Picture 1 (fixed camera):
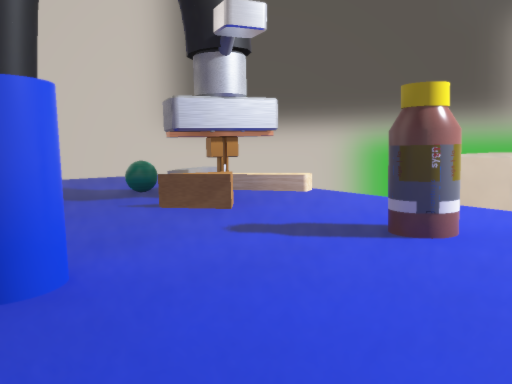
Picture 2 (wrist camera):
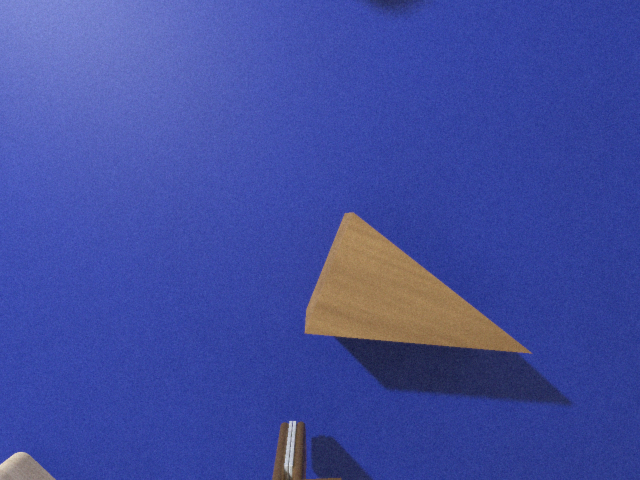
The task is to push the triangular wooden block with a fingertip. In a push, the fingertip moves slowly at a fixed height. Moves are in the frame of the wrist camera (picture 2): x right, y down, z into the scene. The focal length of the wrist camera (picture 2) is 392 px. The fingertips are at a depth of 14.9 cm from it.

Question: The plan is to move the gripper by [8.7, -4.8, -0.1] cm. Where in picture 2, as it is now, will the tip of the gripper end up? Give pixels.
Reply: [525, 314]

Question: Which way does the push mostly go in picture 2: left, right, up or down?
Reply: right

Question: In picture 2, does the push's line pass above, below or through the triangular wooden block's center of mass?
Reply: Below it

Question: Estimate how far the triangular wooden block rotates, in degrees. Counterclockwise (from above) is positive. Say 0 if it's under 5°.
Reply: 14
